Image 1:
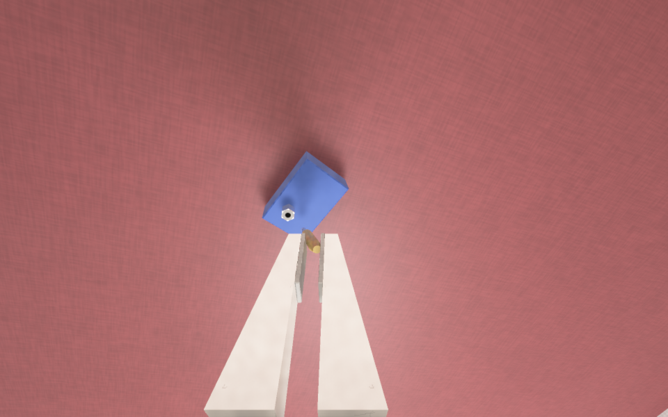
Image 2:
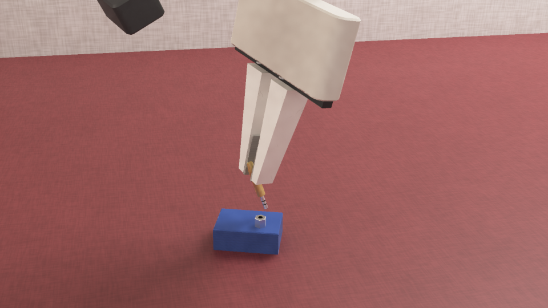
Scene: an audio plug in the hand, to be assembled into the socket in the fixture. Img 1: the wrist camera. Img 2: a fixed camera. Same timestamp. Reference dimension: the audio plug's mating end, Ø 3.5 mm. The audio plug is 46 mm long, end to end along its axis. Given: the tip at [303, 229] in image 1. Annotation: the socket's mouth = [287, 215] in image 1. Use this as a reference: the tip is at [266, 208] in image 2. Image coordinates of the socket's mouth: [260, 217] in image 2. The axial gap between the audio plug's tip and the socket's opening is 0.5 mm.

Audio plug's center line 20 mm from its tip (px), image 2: [259, 188]
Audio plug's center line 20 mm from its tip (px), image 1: [308, 236]
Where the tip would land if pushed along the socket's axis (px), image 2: [266, 208]
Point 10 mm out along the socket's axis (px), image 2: [260, 207]

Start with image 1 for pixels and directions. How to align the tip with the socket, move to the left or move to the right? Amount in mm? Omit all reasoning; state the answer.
Left, 11.1 mm

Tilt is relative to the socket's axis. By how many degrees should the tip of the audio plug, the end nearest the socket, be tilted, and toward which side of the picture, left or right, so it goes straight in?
8° to the right

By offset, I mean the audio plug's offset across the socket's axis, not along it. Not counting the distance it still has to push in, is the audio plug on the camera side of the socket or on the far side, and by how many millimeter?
On the far side, 11.1 mm.

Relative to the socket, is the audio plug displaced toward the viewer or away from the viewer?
Away from the viewer
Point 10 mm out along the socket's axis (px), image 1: [287, 222]

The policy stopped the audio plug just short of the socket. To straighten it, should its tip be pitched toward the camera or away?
Its tip should be pitched toward the camera.

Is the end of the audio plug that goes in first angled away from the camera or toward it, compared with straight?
away
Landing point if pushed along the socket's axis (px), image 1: [303, 229]
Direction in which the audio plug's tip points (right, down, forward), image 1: [-0.27, -0.17, 0.95]
